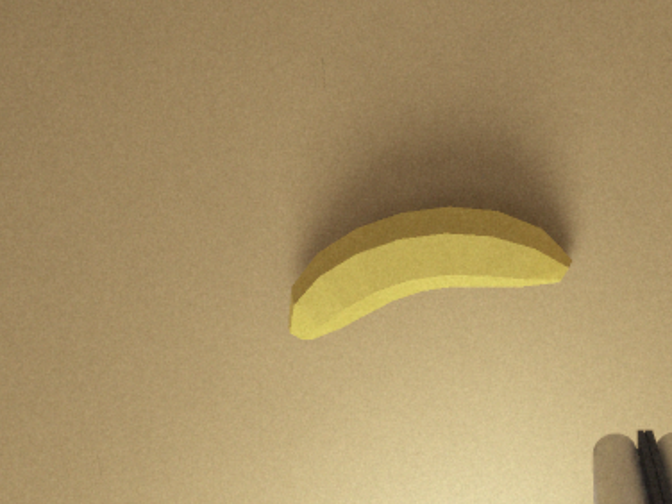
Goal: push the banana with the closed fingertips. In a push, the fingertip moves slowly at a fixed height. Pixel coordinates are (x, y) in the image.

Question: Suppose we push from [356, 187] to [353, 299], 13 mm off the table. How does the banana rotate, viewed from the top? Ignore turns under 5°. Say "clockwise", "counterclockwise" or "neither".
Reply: counterclockwise

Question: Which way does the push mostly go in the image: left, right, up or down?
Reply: down
